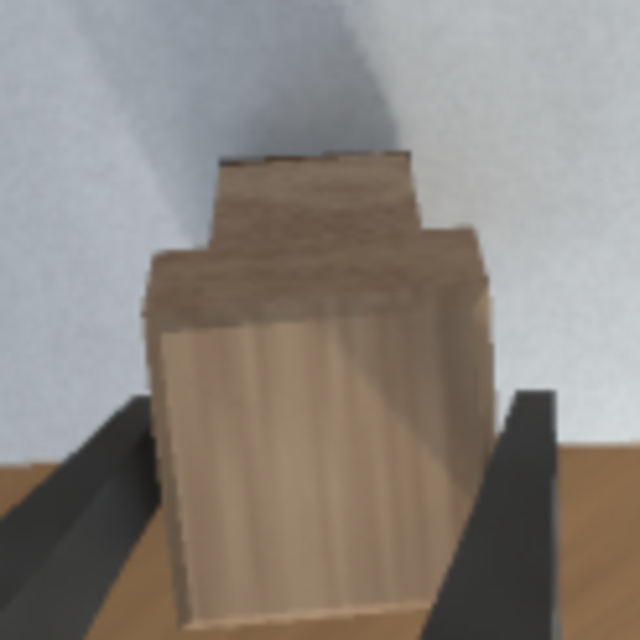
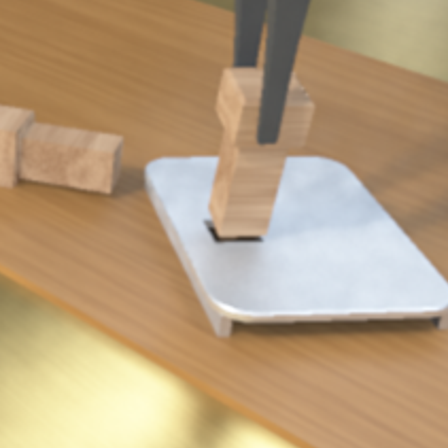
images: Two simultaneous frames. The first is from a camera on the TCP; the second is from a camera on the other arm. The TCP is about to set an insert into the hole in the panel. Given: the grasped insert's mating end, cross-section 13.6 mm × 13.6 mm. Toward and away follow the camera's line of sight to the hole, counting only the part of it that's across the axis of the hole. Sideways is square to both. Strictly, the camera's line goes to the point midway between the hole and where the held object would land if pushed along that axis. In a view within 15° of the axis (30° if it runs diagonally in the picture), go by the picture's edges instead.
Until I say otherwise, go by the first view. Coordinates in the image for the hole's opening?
[321, 248]

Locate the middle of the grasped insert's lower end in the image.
[320, 250]

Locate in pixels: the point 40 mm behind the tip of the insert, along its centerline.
[328, 445]

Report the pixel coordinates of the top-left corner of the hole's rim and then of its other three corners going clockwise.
[218, 159], [410, 151], [422, 335], [235, 342]

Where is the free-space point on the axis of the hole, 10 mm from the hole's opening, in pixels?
[303, 290]

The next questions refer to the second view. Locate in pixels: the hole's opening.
[232, 230]

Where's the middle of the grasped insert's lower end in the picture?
[236, 221]

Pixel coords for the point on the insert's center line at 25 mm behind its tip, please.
[254, 145]

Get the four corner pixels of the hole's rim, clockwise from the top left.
[202, 219], [249, 218], [264, 241], [215, 242]

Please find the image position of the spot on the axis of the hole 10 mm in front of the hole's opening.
[237, 198]

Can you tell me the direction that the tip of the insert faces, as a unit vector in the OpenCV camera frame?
[-0.08, 0.77, 0.64]

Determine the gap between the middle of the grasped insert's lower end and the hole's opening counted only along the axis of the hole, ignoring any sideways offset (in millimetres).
2.9 mm

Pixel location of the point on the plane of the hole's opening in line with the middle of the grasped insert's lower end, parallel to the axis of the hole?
[235, 230]

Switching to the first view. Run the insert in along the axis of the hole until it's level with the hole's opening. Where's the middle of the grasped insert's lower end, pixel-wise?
[325, 239]

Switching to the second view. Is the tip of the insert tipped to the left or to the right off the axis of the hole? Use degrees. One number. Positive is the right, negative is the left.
-3.4

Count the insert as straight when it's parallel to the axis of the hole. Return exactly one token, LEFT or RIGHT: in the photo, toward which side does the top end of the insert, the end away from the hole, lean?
RIGHT

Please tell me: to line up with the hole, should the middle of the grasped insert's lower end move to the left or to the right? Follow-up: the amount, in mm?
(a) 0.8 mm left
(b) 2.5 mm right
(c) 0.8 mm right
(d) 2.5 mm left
a

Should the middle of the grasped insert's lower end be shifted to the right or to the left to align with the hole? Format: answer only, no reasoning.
Left

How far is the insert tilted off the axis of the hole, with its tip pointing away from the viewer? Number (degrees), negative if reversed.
7.2

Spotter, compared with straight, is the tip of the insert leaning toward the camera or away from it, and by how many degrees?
Away from the camera, 7.2°
